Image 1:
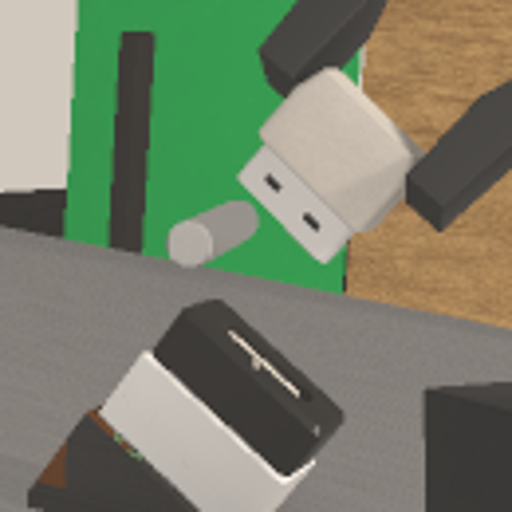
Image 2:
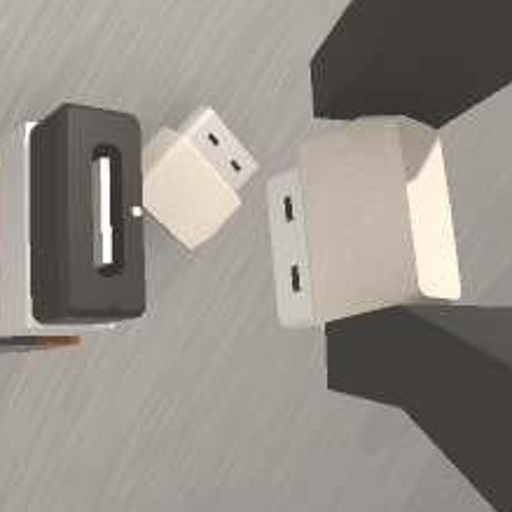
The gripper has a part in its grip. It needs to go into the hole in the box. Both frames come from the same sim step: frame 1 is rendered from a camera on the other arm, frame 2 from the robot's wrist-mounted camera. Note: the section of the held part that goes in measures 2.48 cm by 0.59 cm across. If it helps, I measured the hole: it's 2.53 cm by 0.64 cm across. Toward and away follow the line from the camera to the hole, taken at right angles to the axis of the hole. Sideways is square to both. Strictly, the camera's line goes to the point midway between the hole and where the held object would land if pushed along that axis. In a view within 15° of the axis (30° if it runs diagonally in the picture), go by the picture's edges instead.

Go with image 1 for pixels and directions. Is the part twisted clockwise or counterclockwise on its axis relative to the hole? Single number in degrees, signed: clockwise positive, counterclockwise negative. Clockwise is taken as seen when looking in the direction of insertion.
0.6
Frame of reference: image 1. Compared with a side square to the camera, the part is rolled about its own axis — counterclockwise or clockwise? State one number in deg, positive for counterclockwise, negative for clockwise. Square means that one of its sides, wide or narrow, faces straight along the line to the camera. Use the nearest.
-13.3
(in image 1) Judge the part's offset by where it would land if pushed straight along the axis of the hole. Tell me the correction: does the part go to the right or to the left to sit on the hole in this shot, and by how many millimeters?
To the right, 15.0 millimeters
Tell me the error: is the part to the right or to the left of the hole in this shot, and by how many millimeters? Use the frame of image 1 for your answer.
To the left, 15.0 millimeters
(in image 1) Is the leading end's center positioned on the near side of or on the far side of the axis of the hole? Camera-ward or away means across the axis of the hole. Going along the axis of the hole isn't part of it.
Near side
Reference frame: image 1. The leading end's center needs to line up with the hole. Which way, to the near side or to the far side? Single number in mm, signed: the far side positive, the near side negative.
11.1
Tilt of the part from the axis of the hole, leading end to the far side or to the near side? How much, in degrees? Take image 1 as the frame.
Far side, 0.2 degrees
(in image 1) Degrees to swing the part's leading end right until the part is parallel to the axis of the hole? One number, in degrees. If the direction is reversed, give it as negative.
4.1
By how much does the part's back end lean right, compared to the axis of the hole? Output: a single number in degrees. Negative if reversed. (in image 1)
4.1
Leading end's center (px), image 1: [282, 218]
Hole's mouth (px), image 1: [266, 360]
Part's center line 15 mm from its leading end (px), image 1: [331, 163]
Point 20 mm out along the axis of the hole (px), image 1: [322, 289]
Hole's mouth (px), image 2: [108, 209]
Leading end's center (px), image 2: [285, 252]
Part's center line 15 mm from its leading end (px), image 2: [355, 229]
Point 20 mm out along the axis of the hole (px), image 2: [171, 181]
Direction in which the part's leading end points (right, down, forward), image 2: [-0.63, 0.04, 0.78]
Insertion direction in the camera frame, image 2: [-0.64, -0.02, 0.77]
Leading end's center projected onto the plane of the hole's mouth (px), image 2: [173, 278]
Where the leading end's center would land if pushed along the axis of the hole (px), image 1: [196, 332]
